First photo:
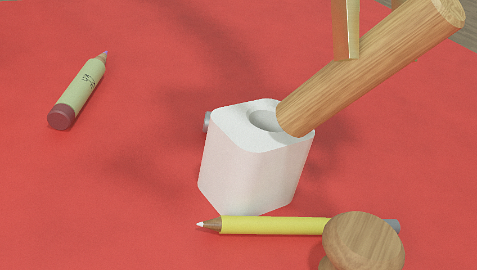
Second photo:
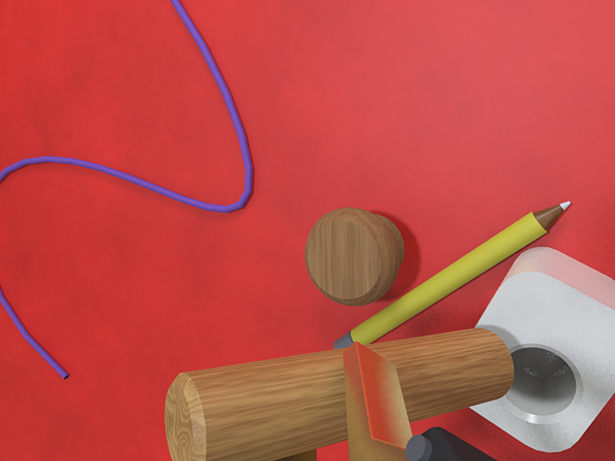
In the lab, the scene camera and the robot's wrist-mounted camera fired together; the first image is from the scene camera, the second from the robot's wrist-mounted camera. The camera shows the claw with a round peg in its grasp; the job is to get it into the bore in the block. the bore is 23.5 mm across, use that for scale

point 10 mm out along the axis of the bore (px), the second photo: (533,396)
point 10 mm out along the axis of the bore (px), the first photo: (273,103)
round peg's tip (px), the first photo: (289,120)
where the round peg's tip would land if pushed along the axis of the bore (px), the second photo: (491,353)
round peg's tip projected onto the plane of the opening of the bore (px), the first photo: (285,134)
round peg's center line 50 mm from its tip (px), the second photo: (365,388)
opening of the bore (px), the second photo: (535,384)
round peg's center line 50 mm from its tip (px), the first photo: (356,71)
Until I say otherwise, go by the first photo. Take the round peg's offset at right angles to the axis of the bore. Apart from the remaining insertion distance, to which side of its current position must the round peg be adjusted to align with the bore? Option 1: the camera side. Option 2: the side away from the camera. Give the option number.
2
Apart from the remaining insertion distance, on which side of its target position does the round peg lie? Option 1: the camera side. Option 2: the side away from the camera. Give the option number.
1
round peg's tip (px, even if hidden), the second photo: (487,362)
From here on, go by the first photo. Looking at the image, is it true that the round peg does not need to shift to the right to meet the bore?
Yes
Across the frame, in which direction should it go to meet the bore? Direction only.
left
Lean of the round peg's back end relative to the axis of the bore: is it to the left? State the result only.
no
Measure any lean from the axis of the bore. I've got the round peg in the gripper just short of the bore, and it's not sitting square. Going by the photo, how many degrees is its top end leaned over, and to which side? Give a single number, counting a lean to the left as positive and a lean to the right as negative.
-27.3°
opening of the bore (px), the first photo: (269,118)
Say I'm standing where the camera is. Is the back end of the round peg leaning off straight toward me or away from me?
Toward
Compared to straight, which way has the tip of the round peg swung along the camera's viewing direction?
Away from the camera
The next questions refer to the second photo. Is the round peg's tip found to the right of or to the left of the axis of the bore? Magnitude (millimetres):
left, 15.6 mm
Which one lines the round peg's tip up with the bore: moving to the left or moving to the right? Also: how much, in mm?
right, 15.6 mm
